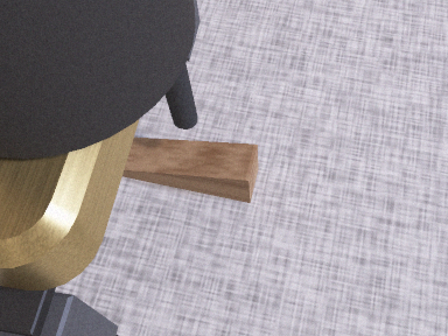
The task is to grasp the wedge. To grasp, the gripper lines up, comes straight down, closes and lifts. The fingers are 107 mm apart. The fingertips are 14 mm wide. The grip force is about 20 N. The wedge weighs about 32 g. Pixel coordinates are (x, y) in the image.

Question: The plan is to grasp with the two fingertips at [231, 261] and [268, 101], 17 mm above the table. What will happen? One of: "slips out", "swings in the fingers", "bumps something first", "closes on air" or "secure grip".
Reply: secure grip
